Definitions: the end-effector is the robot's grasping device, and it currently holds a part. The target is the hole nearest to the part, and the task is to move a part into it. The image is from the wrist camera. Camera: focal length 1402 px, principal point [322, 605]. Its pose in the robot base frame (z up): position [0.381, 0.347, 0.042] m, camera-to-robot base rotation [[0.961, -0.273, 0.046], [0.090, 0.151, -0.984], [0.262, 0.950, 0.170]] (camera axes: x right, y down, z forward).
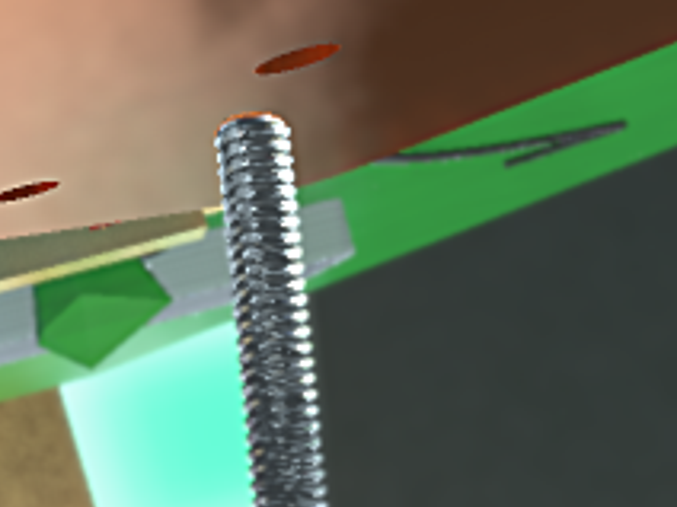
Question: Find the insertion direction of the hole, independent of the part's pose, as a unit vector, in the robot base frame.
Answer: [0.00, 0.00, -1.00]

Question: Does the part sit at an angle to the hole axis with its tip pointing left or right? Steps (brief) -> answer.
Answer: Tip at [251, 128]
20 mm back along its center line: [279, 417]
If it were straight, that would be at [329, 419]
The difference has a component of 44.0 px left
At about 14.91 px/mm, that's 44.0 / 14.91 = 3.0 mm
Its back end leans asin(3.0 / 20) = 9° that way, so its tip points right
Final answer: Right

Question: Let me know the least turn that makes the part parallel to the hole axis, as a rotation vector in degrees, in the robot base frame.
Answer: [17, 11, 0]

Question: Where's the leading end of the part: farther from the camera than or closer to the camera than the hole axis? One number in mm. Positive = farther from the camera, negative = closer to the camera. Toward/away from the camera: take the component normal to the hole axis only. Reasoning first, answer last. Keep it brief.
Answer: Tip at [251, 128], hole at [297, 59]
Gap along the axis ≈ 3.9 mm
Pushed straight in, it lands at [235, 70]
Its miss has a component of 6.9 px closer to the camera
Scale that way ≈ 3.09 px/mm
Offset = 6.9 / 3.09 = 2.2 mm
Final answer: -2.2

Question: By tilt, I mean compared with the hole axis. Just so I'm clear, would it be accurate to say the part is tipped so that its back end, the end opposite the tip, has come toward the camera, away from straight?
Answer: Yes

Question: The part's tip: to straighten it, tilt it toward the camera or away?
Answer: Toward, by 19°.

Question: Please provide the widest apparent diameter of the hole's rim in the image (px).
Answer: 89

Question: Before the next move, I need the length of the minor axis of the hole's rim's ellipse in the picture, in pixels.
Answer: 18

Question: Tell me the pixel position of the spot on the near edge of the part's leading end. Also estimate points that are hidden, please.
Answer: [248, 111]

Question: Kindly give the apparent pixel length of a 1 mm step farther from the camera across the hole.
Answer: 3.0

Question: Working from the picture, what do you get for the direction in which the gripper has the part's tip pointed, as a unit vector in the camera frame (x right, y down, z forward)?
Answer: [-0.10, -0.98, 0.14]

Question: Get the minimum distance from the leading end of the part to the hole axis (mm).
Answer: 4.7
